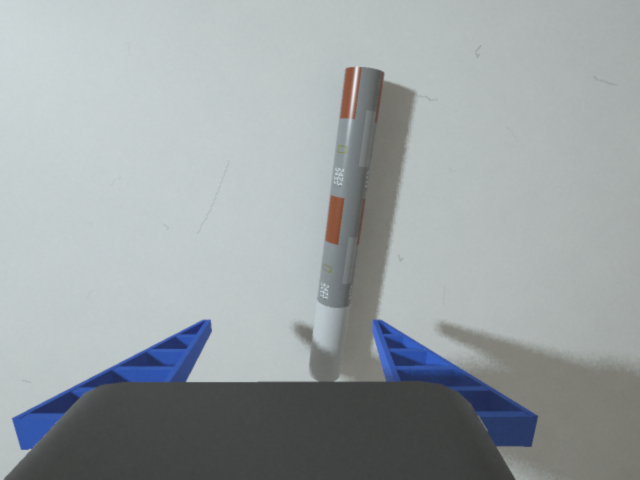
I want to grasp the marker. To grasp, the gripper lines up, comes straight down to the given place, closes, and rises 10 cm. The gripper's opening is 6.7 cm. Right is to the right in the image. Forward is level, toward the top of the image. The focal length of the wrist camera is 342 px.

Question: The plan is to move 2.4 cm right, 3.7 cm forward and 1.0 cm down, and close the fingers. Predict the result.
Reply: The fingers miss it, and close on air.

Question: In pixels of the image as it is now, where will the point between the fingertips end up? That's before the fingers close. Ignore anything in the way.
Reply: [349, 232]

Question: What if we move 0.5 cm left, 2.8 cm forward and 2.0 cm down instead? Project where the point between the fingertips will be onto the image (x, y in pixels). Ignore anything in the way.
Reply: [283, 247]

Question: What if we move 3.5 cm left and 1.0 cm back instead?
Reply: [210, 346]

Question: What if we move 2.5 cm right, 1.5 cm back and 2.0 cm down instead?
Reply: [347, 332]

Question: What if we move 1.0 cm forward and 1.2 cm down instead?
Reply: [293, 291]
